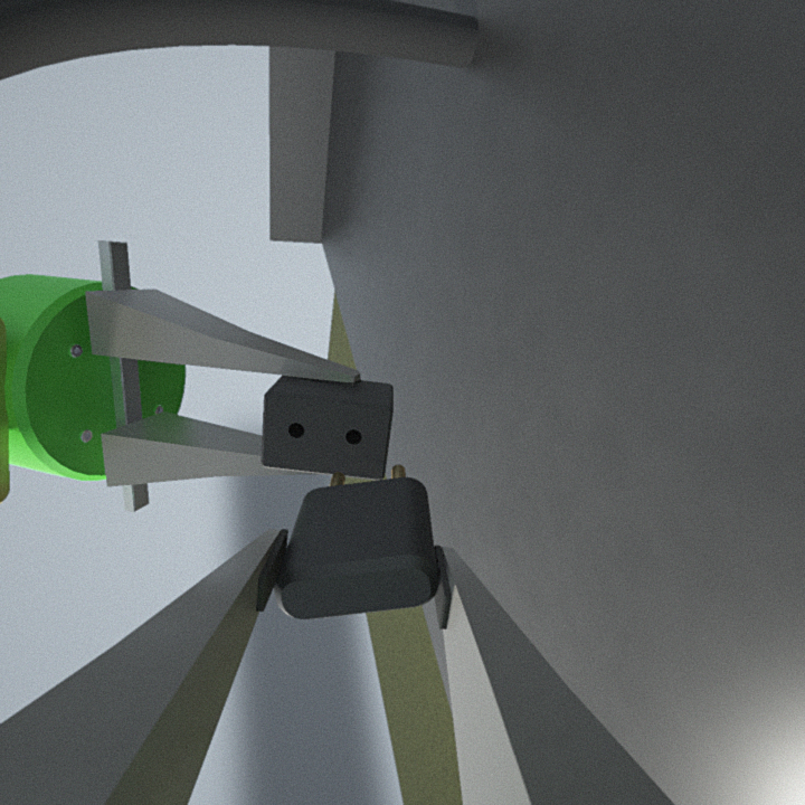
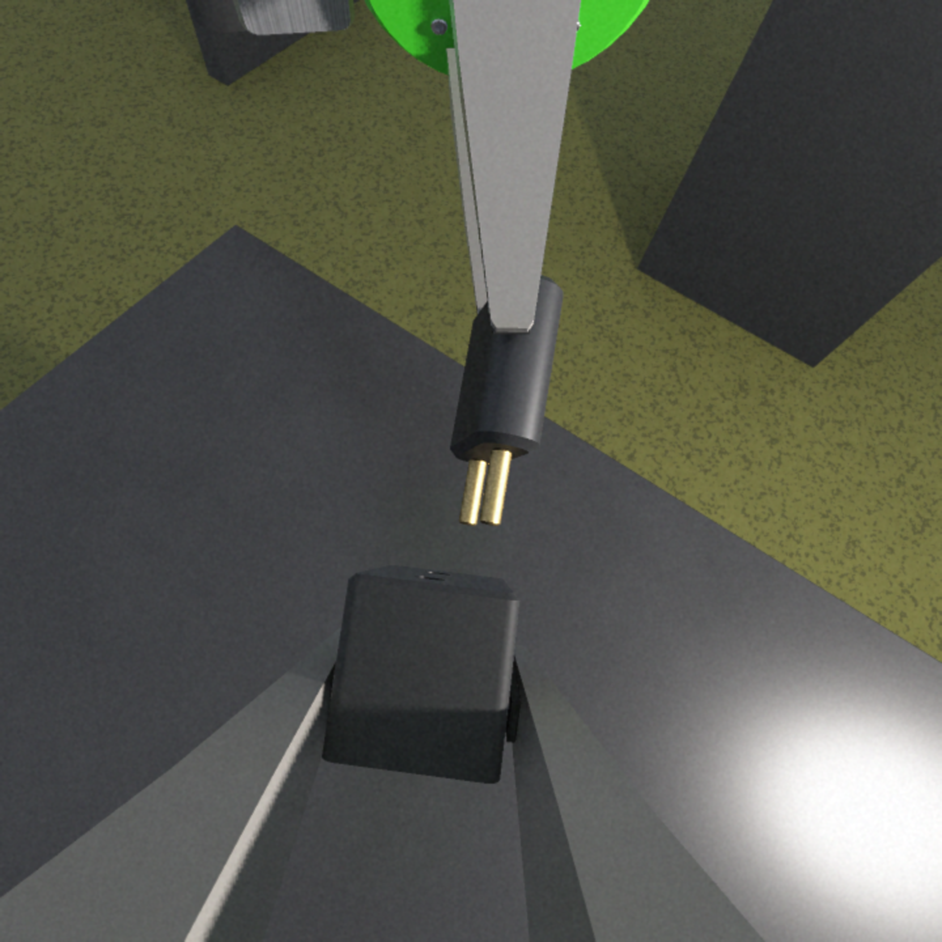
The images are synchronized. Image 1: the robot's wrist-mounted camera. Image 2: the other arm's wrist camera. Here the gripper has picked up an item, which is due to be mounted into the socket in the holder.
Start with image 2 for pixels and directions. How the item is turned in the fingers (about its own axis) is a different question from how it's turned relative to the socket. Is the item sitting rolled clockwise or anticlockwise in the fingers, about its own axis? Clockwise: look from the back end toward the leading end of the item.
Anticlockwise
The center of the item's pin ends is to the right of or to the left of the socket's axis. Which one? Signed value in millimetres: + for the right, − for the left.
8
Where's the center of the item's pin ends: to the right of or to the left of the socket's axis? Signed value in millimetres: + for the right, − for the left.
8
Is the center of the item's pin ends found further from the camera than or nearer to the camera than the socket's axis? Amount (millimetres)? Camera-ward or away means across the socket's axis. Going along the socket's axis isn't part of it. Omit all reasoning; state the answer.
16 mm further
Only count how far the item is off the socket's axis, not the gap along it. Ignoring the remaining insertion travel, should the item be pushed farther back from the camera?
No.
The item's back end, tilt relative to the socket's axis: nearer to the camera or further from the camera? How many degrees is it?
0.5° further
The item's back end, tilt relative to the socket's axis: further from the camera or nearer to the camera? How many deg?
0.5° further
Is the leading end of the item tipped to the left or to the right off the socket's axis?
Left
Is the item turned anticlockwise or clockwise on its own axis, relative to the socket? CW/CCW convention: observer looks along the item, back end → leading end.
Anticlockwise
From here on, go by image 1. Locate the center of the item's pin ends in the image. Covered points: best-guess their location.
(368, 473)
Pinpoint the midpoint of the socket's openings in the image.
(325, 433)
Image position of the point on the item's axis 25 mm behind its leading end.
(363, 518)
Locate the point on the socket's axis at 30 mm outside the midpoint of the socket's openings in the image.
(309, 473)
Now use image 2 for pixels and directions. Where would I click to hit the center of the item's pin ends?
(477, 524)
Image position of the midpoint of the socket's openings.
(433, 575)
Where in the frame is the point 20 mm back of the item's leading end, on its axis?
(492, 437)
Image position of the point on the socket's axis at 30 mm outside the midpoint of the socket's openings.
(453, 424)
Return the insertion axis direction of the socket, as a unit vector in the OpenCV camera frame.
[-0.12, 0.98, -0.13]
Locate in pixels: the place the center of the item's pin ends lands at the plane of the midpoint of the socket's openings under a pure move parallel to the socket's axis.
(471, 575)
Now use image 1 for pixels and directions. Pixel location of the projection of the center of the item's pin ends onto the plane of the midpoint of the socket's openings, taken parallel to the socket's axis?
(370, 458)
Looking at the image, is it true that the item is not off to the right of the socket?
No
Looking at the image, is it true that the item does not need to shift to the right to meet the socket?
Yes
